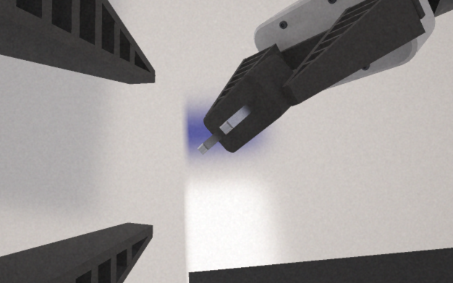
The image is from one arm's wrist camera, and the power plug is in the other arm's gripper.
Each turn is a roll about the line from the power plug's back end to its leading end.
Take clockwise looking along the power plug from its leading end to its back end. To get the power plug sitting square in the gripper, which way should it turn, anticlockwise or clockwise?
clockwise
